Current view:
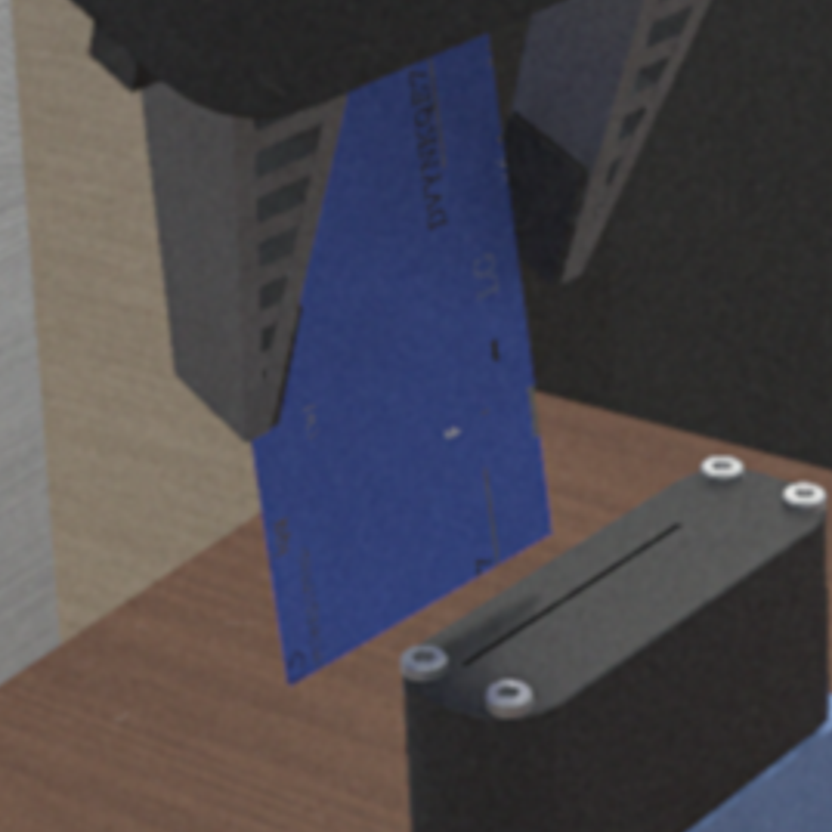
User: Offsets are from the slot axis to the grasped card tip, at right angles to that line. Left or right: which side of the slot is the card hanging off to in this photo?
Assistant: left
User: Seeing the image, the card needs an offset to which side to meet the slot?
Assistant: The right
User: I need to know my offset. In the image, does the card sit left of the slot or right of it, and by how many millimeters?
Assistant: Left of it, 22.7 mm
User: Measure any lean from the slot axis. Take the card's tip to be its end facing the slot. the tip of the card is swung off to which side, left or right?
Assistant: right
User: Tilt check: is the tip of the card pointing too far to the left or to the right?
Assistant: right
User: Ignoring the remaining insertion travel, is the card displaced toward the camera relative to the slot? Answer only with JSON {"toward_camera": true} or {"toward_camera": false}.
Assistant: {"toward_camera": true}
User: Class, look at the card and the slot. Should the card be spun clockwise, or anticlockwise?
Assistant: anticlockwise
